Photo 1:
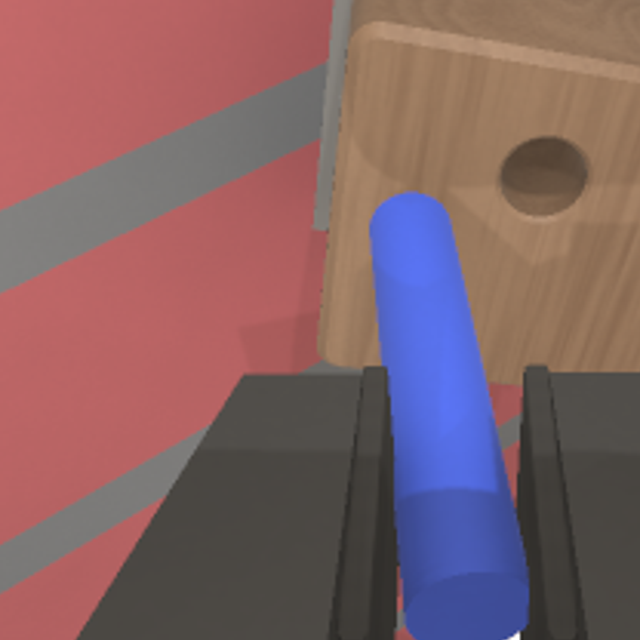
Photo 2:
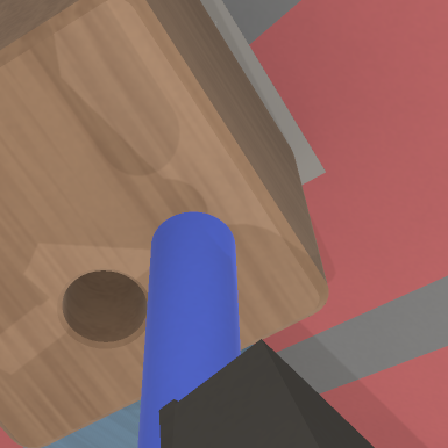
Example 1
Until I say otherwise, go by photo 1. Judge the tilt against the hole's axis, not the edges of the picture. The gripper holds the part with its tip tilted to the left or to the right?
The tip is tilted to the left.

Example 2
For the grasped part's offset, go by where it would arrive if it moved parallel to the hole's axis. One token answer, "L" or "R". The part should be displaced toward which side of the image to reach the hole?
R

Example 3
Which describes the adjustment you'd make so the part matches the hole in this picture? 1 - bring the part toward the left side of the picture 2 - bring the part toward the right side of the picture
2
